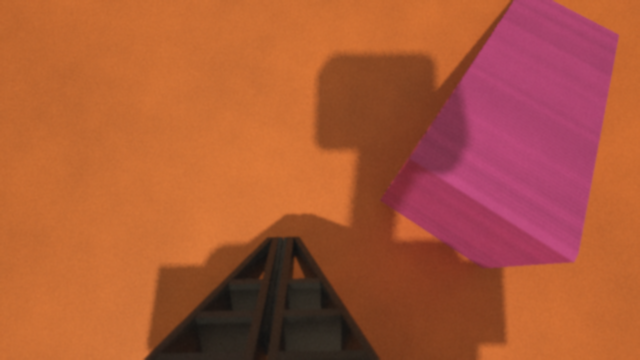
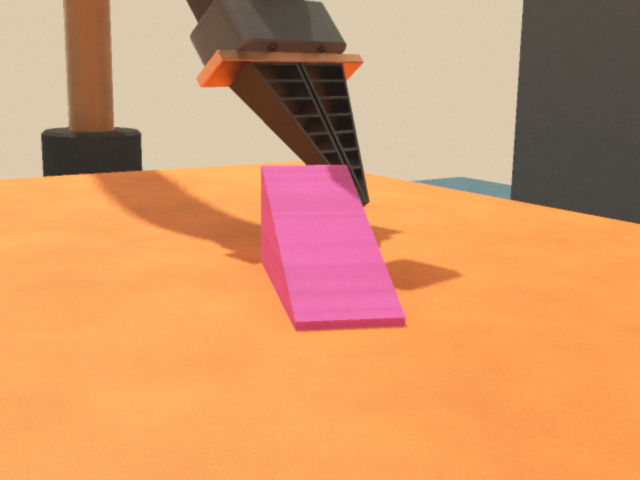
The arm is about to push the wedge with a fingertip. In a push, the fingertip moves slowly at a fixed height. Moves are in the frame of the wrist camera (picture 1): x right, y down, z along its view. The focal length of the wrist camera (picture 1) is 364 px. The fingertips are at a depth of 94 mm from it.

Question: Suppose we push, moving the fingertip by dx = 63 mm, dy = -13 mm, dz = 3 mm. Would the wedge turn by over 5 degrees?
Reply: Yes
